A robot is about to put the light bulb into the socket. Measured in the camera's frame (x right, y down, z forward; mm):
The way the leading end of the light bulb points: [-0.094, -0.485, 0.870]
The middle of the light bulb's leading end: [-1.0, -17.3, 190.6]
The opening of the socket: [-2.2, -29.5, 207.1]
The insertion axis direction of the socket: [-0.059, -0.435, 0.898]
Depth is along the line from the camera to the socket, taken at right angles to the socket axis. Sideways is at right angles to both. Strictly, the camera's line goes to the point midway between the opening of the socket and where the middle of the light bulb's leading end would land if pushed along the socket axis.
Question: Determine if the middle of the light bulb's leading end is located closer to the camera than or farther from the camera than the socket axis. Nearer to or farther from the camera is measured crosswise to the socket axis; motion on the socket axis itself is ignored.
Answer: farther
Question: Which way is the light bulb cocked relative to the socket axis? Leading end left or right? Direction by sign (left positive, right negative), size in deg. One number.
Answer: +1
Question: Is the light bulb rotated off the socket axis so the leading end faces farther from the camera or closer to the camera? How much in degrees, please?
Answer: closer, 4°
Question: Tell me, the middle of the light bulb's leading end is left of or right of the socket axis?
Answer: left
